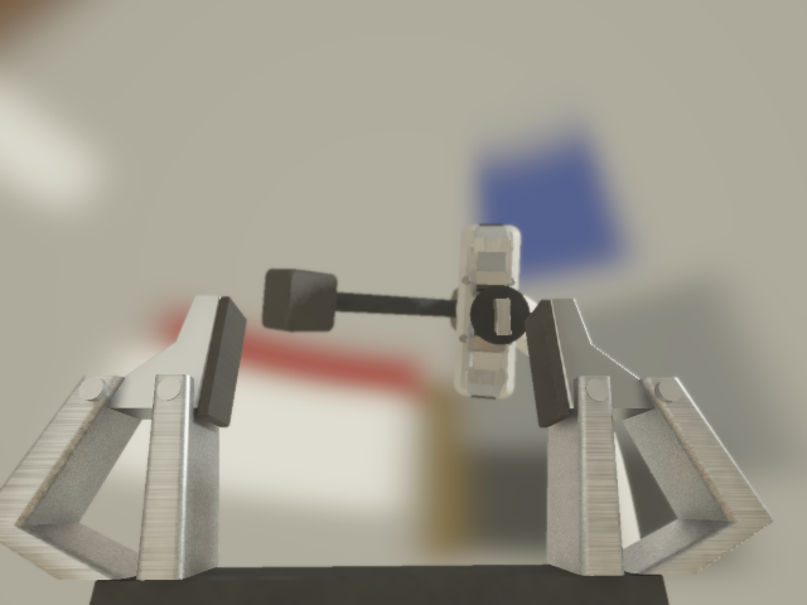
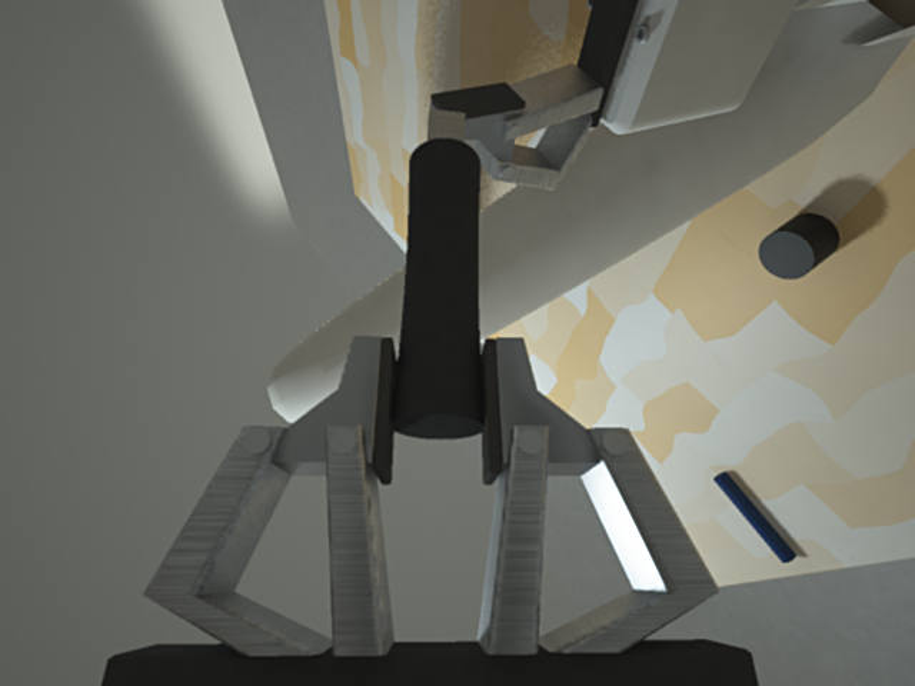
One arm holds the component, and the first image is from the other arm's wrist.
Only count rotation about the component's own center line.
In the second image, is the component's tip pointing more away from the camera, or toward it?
away

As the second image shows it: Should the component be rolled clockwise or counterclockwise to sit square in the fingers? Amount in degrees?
counterclockwise, 5 deg

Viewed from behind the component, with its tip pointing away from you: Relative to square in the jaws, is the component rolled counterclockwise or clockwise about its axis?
clockwise
